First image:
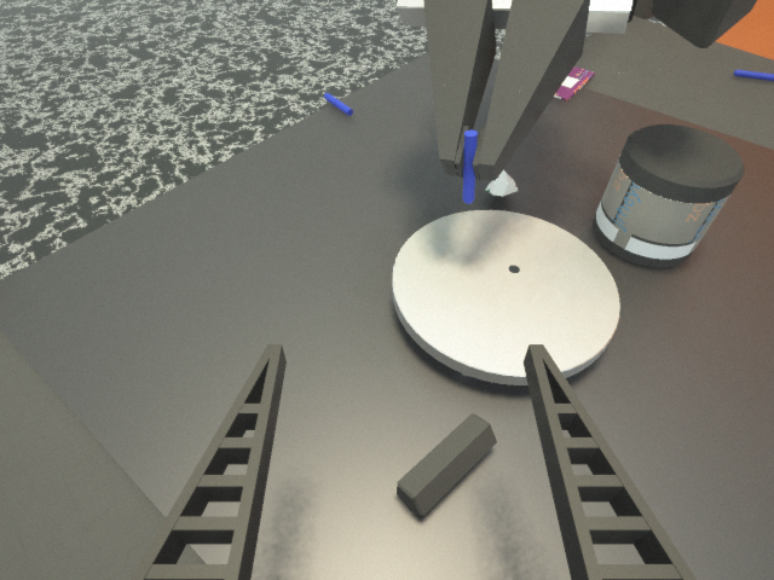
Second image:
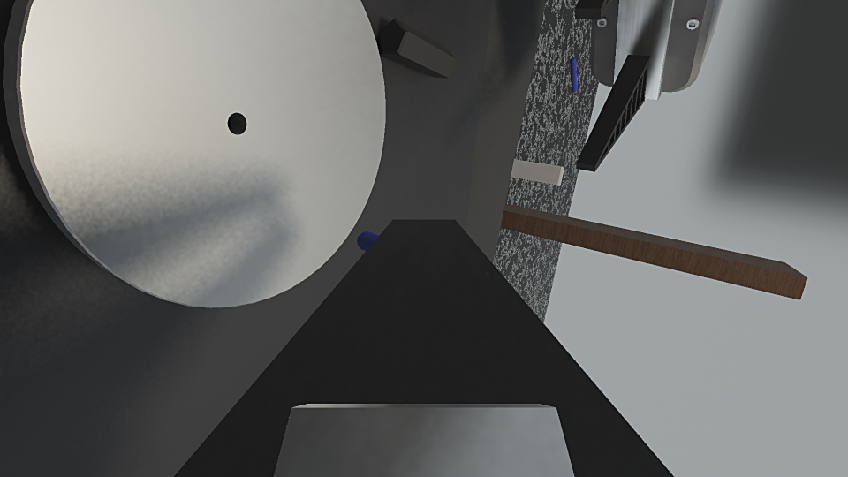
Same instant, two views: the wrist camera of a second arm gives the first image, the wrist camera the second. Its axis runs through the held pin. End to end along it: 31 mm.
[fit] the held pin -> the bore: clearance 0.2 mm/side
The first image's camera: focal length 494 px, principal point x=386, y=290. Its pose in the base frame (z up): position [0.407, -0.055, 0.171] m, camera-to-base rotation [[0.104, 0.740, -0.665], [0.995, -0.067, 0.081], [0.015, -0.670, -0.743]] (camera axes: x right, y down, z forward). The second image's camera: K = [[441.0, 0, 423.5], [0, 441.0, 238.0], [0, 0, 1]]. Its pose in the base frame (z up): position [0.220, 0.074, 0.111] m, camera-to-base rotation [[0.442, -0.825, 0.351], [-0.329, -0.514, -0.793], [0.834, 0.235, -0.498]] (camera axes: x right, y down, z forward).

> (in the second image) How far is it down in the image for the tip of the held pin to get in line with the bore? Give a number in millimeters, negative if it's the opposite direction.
-19
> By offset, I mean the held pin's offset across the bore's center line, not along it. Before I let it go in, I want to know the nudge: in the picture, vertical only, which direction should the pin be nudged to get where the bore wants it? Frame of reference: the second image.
Up
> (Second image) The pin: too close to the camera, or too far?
Too far
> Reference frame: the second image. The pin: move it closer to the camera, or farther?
Closer
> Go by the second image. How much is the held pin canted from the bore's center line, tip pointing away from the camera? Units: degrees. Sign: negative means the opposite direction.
-3
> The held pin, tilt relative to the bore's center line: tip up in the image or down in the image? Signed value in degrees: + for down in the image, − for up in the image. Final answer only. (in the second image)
-5
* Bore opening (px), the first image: x=514, y=269
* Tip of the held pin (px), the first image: x=468, y=202
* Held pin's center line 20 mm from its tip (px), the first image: x=469, y=159
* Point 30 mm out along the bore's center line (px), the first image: x=529, y=216
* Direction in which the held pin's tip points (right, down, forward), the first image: [0.09, 0.70, 0.71]
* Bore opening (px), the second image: x=237, y=123
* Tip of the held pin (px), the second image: x=359, y=237
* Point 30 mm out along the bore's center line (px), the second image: x=329, y=139
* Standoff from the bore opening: 31 mm
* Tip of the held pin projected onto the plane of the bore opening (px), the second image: x=272, y=211
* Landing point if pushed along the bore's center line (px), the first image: x=459, y=257
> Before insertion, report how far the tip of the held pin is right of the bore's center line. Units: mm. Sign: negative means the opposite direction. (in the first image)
-25
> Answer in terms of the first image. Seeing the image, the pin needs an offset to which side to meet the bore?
The right
